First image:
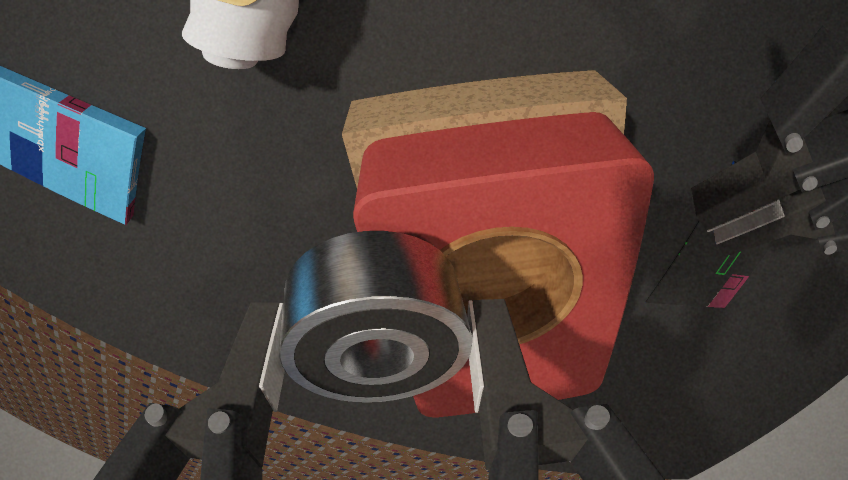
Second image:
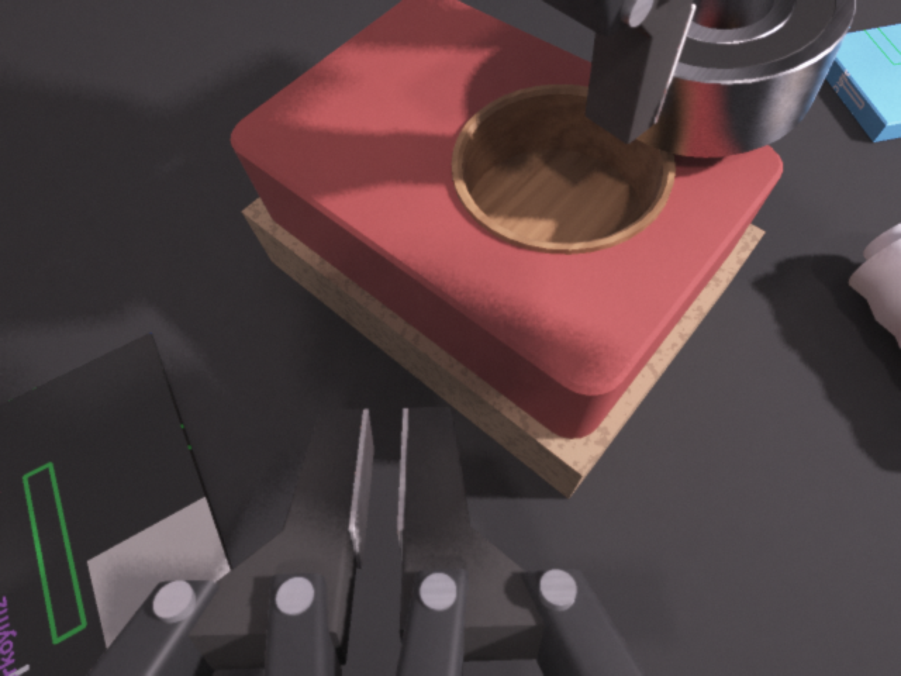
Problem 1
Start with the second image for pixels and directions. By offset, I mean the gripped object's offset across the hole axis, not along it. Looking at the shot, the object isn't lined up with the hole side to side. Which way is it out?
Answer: Right
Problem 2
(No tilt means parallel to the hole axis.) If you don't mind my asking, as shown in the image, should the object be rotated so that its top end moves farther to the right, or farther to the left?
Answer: Its top end should move 6° farther to the right.
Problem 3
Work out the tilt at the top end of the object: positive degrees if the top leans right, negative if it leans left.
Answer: -6°
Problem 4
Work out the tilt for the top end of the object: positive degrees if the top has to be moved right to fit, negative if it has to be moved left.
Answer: +6°
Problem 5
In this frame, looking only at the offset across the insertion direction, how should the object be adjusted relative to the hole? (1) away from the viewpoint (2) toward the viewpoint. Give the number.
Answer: 2
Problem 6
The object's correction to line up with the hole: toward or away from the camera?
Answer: Toward
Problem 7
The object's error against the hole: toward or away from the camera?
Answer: Away
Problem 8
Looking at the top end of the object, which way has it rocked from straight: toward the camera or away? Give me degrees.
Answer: Toward the camera, 4°
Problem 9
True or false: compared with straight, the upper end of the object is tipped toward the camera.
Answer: True
